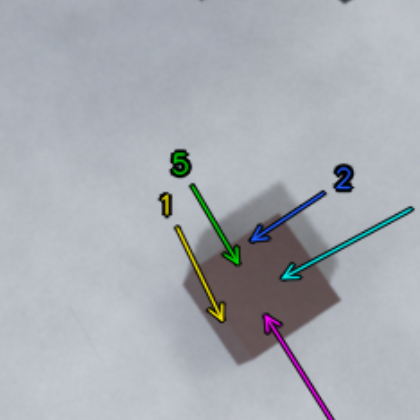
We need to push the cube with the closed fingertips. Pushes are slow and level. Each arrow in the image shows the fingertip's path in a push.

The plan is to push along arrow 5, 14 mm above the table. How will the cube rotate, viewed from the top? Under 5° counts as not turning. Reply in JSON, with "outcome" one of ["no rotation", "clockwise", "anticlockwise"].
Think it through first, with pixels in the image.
The push goes from (192, 185) to (237, 263).
In the image, it goes mostly down.
The center of mass is at (257, 292).
The push's line passes through the center of mass.
Pushing down, through the center of mass, slides it with almost no turn.
Answer: {"outcome": "no rotation"}
